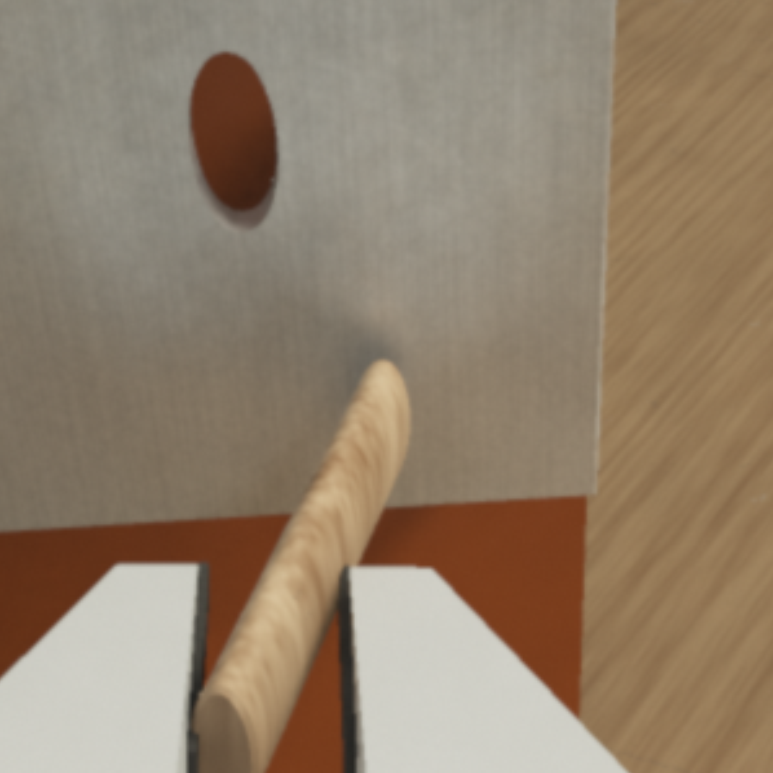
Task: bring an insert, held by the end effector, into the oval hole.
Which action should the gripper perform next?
Swing the insert's back end 18 degrees right, pivoting on its tip. Turn it 5 degrees counterclockwise, as seen from its back end. Shift the insert 13.2 mm left and 28.4 mm closer to the camera. Then slide it straight in.
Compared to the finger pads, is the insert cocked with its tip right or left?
right
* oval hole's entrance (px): (233, 145)
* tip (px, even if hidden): (382, 422)
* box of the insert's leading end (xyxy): [358, 362, 406, 479]
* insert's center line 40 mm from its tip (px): (249, 702)
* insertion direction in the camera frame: [0.02, -0.62, 0.79]
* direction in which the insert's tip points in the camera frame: [0.33, -0.61, 0.72]
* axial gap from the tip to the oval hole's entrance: 2.3 mm
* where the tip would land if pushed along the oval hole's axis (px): (381, 409)
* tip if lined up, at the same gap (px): (233, 156)
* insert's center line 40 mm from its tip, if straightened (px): (403, 708)
